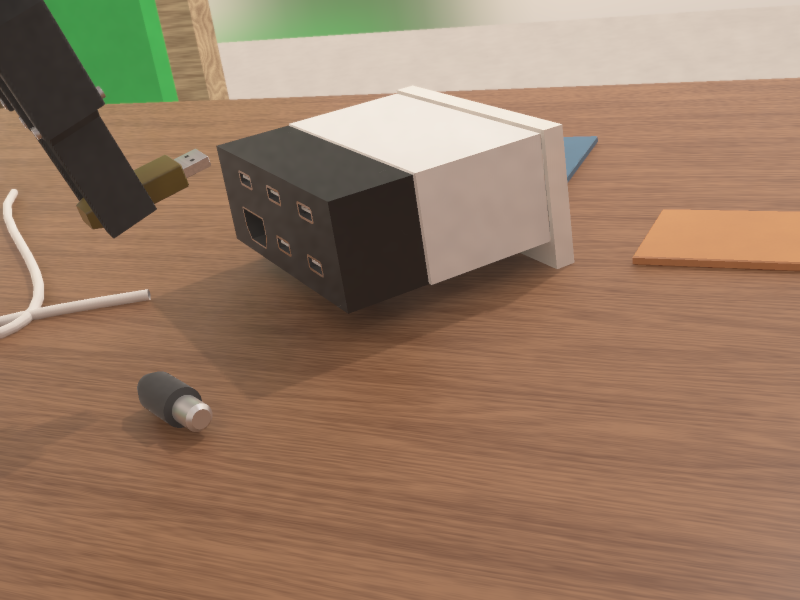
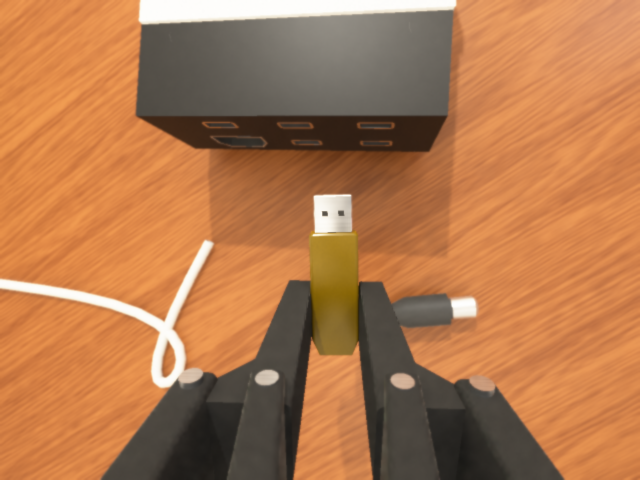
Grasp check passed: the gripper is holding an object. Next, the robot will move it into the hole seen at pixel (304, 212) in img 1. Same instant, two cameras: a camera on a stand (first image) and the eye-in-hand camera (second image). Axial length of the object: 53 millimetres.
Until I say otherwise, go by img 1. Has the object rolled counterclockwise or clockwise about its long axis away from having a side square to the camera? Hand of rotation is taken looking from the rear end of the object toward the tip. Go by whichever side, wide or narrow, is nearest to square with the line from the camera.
Clockwise
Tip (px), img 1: [203, 156]
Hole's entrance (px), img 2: [375, 125]
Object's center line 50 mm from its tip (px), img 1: [92, 213]
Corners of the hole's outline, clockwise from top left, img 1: [297, 203], [310, 210], [312, 221], [299, 214]

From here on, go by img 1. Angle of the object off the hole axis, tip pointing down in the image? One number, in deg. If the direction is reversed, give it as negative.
-10

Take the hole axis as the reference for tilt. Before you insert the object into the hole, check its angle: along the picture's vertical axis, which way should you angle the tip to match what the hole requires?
Down
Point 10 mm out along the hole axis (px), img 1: [283, 219]

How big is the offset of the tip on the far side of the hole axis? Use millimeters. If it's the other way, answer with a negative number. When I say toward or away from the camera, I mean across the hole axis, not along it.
1.7
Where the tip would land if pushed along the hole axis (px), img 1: [279, 135]
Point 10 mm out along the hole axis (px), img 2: [374, 149]

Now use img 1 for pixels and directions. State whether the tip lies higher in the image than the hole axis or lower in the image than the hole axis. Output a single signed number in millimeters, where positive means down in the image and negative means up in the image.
-33.6

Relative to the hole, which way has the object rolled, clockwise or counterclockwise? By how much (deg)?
Clockwise, 7°
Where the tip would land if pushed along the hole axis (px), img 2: [338, 91]
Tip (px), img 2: [332, 195]
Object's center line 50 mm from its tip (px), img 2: [335, 341]
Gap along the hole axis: 33.9 mm

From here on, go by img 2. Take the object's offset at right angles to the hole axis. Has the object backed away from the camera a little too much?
No

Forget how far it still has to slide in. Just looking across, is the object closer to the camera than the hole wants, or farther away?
closer

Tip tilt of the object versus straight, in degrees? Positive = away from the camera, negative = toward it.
-10°

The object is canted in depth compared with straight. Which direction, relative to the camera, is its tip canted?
Toward the camera
